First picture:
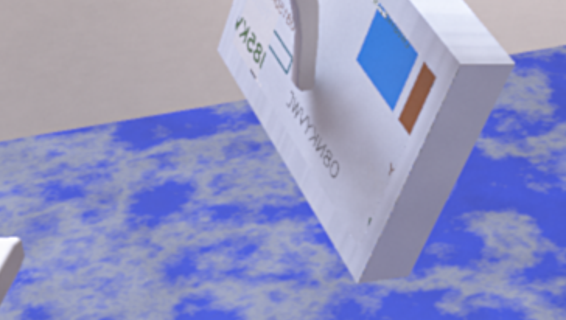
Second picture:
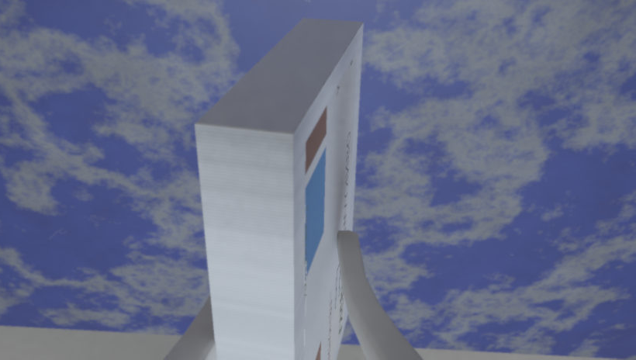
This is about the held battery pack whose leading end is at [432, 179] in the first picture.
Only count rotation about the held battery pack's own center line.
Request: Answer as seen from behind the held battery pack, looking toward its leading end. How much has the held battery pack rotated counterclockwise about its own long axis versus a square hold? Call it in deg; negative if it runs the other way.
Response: +15
